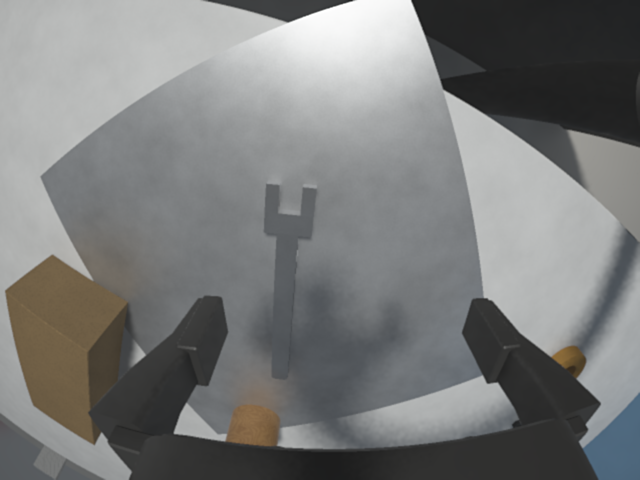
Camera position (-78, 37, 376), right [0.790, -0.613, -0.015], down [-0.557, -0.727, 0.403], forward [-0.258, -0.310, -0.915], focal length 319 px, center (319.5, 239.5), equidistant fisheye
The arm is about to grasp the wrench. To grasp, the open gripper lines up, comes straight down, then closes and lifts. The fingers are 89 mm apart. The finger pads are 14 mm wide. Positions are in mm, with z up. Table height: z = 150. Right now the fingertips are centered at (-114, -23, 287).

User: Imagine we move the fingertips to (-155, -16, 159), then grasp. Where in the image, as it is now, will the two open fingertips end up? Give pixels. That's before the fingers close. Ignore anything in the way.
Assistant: (228, 231) and (347, 232)

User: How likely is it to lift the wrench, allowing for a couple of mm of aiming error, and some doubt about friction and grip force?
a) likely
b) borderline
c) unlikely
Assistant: b
